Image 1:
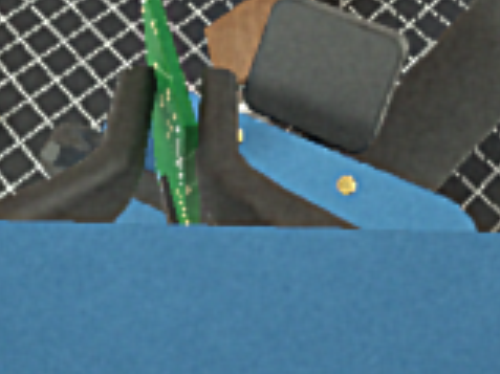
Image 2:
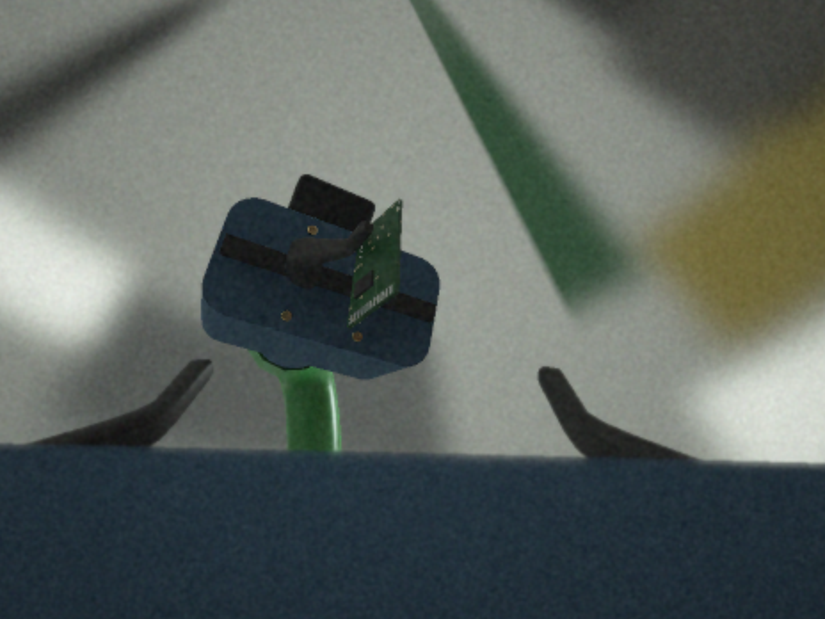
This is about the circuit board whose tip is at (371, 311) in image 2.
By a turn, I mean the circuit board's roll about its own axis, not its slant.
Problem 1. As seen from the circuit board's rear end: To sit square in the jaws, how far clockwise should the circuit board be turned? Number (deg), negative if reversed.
16
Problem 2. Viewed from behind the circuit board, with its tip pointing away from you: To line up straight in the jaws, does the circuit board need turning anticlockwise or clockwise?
Clockwise
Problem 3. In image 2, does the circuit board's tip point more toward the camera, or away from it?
Toward
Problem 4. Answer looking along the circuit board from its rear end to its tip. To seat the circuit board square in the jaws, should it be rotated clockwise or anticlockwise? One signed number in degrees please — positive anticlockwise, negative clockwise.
-16
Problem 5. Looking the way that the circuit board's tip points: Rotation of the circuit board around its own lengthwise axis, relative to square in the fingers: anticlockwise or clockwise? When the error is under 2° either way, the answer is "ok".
Anticlockwise
